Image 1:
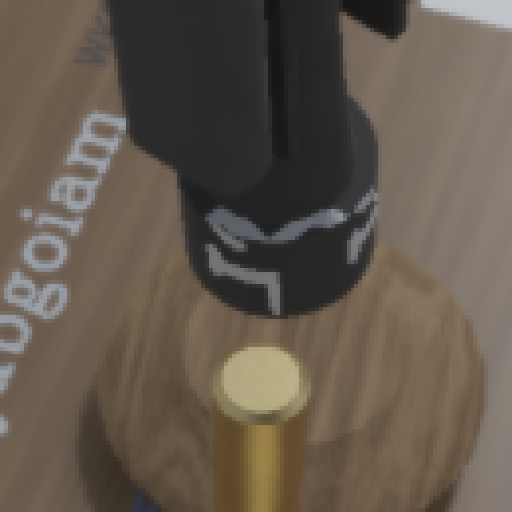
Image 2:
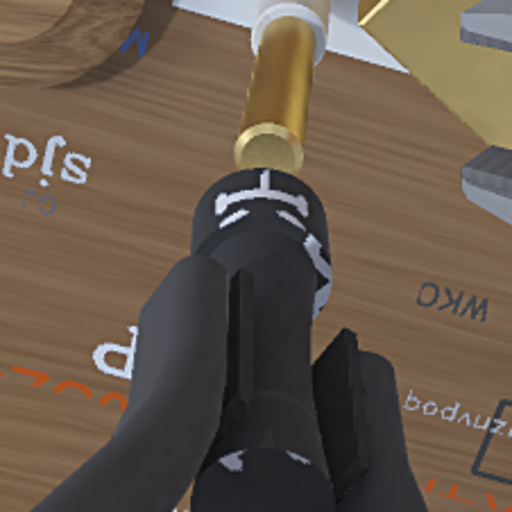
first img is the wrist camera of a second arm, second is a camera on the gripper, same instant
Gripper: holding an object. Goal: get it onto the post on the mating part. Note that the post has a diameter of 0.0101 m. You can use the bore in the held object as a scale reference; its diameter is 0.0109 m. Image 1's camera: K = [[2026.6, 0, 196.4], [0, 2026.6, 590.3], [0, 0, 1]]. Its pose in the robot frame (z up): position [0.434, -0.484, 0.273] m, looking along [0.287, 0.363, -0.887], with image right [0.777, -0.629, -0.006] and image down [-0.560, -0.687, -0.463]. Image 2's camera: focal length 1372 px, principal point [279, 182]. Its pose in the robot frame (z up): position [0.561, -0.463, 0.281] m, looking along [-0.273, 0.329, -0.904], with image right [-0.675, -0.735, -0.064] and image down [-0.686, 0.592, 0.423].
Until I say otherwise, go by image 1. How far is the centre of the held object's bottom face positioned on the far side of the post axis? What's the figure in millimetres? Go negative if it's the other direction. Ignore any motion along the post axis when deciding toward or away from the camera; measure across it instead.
-0.7
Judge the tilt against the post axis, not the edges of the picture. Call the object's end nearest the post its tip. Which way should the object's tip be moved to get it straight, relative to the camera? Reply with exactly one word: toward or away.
toward
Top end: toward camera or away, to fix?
away
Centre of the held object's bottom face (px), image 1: [280, 237]
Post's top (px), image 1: [261, 378]
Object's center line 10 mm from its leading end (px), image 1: [277, 173]
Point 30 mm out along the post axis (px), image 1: [268, 189]
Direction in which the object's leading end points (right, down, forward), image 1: [0.06, 0.39, 0.92]
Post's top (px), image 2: [268, 158]
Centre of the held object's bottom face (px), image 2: [259, 226]
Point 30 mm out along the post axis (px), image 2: [250, 256]
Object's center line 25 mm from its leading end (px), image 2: [260, 338]
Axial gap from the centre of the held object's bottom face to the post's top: 24.1 mm
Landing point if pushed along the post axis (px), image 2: [272, 151]
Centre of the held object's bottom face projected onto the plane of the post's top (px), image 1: [273, 384]
